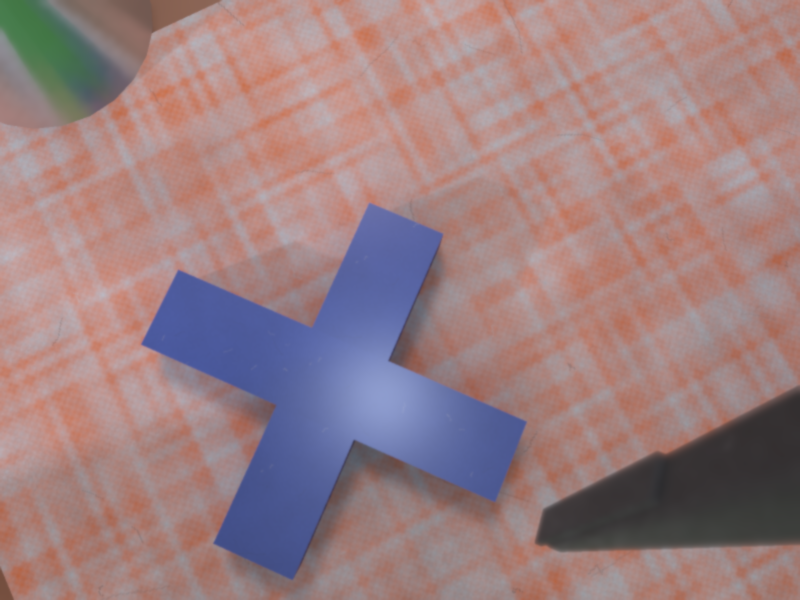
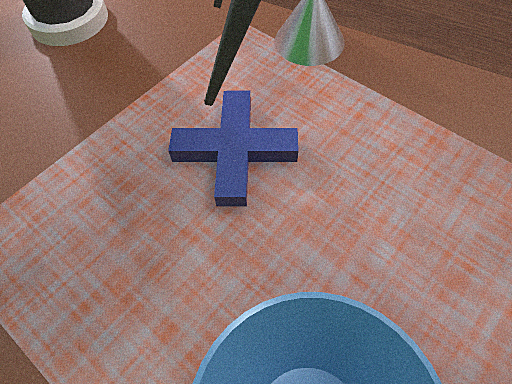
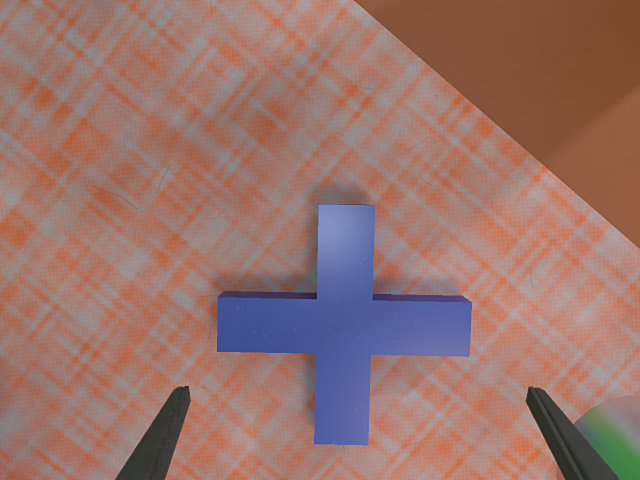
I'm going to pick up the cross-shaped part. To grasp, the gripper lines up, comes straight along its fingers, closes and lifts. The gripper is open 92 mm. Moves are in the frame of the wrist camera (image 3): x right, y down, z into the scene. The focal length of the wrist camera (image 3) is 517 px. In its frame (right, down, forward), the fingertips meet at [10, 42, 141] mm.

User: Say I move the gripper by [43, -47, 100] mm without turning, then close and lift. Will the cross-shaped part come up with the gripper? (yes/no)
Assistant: no

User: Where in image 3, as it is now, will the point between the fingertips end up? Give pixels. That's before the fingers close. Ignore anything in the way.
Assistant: [434, 230]
